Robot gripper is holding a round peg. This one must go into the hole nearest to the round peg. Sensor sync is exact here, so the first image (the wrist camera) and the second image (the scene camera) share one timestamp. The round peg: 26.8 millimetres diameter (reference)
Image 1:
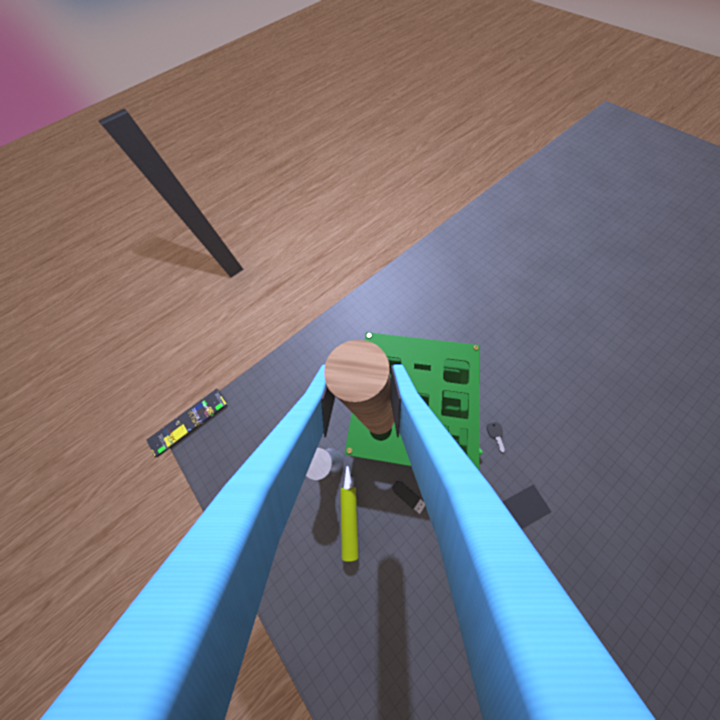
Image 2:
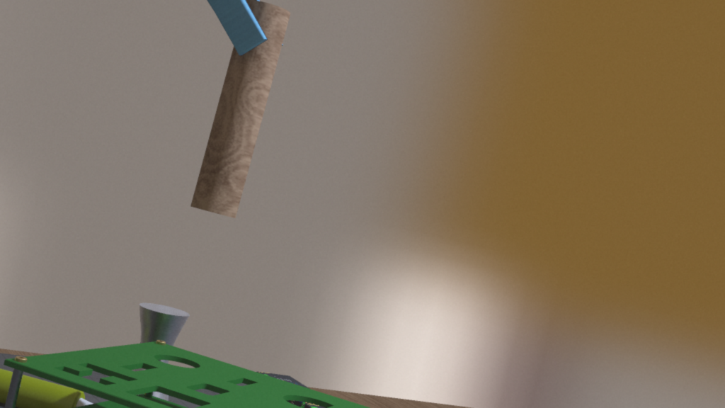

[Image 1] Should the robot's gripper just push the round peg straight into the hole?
Not yet. Swing the round peg's top 4 degrees right, pivoting on its tip. Shift the round peg 1.0 mm right. Then guide it straight in.
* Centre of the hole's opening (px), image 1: (380, 429)
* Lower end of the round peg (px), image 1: (378, 418)
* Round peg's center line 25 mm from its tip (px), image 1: (376, 412)
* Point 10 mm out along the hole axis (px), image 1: (380, 428)
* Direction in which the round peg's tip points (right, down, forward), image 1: [0.12, 0.35, 0.93]
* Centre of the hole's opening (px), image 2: (177, 361)
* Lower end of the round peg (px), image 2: (213, 212)
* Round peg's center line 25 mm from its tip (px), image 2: (224, 170)
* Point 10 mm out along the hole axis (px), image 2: (181, 344)
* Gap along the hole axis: 88.9 mm
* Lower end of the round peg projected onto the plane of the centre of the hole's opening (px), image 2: (177, 361)
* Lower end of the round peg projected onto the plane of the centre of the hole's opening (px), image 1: (379, 428)
